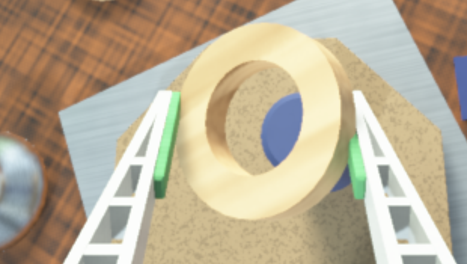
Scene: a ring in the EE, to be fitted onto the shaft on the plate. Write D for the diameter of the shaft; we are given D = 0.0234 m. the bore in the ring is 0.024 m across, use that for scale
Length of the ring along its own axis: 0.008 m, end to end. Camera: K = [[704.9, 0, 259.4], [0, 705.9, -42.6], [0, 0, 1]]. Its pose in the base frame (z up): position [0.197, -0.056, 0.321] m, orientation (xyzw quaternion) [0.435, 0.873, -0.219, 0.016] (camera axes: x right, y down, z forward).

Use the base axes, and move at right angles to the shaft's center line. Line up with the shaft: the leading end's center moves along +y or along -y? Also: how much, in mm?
-y, 3 mm
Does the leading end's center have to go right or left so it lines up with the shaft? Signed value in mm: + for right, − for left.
-1
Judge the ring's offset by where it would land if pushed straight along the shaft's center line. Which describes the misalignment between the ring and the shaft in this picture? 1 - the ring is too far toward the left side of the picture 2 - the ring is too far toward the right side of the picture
2
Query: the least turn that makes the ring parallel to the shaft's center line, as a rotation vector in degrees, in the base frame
[-14, -11, 0]
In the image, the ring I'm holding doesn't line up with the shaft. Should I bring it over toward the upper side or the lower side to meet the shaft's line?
upper
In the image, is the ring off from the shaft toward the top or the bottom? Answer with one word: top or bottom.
bottom
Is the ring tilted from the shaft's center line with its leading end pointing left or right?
right
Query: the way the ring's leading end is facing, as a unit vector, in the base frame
[-0.19, 0.24, -0.95]
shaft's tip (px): (300, 133)
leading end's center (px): (271, 122)
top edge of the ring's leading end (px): (271, 32)
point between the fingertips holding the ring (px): (259, 100)
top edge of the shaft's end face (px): (299, 98)
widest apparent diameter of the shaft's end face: 72 px
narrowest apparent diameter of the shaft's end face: 69 px
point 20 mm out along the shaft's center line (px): (287, 121)
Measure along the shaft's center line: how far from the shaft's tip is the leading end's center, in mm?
Unclear when looking along the axis: probably 28 to 50 mm. A look from the side would help.
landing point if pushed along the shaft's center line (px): (303, 146)
